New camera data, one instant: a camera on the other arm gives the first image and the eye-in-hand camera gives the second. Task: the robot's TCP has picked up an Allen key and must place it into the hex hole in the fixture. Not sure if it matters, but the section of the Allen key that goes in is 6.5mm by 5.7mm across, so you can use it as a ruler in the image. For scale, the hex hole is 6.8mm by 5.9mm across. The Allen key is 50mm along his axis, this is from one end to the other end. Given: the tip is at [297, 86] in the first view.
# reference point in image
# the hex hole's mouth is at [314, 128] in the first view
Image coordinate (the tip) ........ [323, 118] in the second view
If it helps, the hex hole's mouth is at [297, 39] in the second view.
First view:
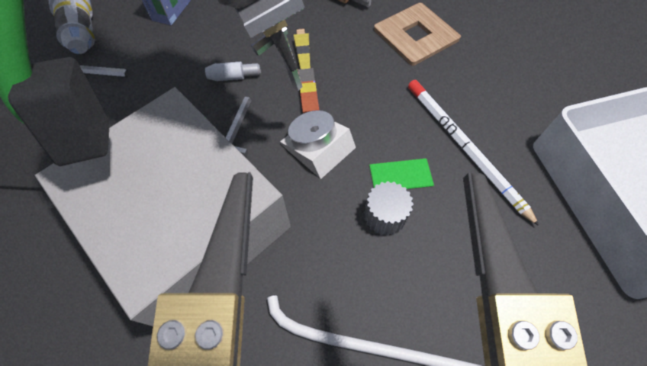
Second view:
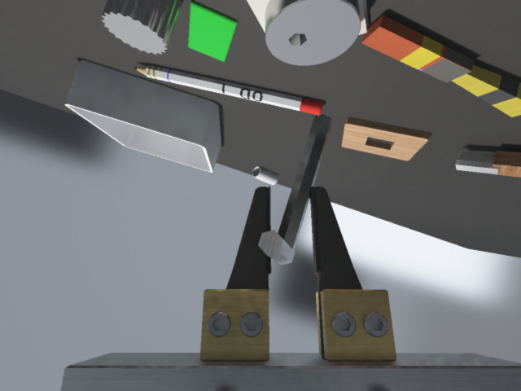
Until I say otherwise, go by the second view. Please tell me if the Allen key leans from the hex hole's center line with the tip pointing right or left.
right

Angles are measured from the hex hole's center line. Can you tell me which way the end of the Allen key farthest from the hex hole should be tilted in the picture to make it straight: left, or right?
Right

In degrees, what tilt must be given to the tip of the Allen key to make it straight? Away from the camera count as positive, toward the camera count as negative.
-6°

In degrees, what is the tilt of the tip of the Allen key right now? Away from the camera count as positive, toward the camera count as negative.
+6°

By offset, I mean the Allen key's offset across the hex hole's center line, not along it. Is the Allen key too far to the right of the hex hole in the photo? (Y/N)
Y

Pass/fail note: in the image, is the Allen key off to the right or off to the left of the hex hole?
Off to the right

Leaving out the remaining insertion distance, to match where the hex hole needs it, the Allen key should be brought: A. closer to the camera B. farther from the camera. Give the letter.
A
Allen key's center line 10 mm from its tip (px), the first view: [294, 76]
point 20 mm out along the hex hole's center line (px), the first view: [305, 105]
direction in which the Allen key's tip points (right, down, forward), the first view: [0.15, 0.37, 0.92]
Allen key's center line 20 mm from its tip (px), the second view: [307, 172]
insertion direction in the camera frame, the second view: [-0.04, -0.97, 0.24]
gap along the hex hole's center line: 31 mm
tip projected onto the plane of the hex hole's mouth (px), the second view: [315, 39]
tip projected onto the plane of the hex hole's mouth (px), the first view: [311, 123]
